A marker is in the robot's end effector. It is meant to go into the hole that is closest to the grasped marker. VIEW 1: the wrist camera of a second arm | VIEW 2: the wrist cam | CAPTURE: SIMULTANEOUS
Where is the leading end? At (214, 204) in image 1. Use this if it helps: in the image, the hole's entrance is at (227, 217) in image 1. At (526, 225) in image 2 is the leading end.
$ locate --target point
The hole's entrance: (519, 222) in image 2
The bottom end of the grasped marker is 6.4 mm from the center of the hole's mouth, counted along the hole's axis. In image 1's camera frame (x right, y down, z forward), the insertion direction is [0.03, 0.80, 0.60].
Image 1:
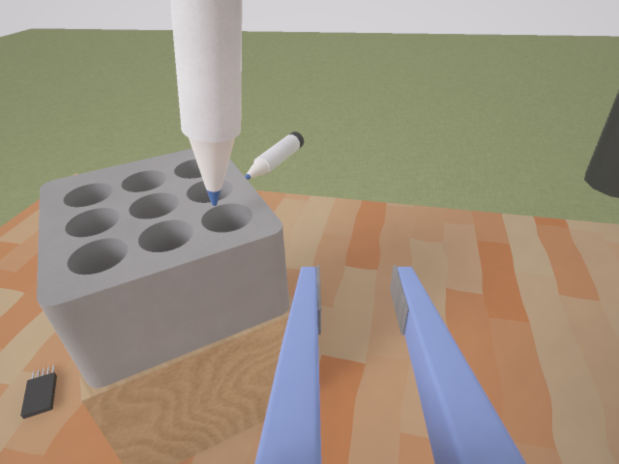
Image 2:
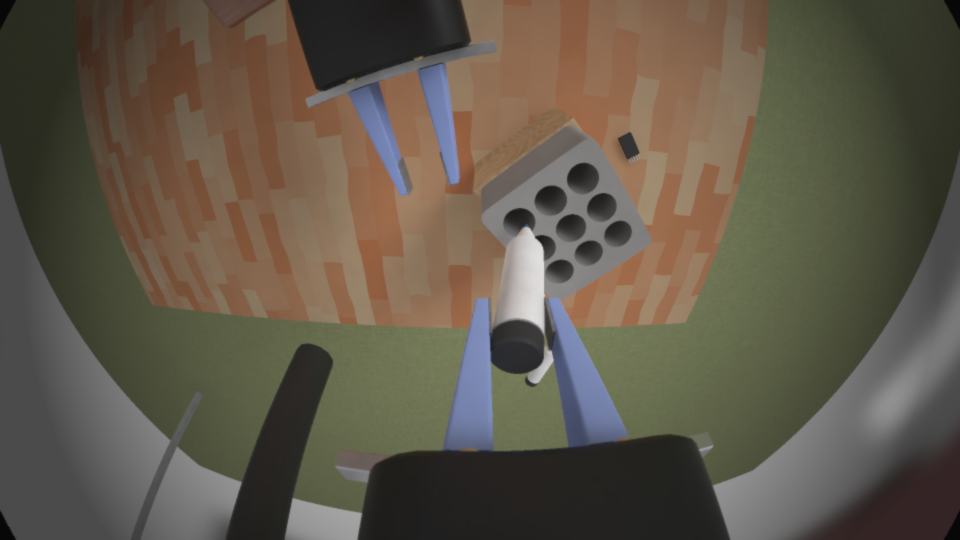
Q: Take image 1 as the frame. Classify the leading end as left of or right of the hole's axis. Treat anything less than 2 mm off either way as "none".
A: Left

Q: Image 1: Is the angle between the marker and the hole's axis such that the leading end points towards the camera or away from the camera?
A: Away

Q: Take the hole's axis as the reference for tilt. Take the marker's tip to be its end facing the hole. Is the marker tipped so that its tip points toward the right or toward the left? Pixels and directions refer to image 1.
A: Its tip points toward the left.
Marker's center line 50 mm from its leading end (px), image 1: (209, 67)
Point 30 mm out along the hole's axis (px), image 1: (213, 144)
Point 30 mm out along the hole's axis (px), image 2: (525, 248)
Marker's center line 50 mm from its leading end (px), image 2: (523, 274)
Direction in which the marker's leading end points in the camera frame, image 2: [0.15, -0.55, 0.82]
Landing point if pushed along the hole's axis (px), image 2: (525, 220)
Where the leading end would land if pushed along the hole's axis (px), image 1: (217, 218)
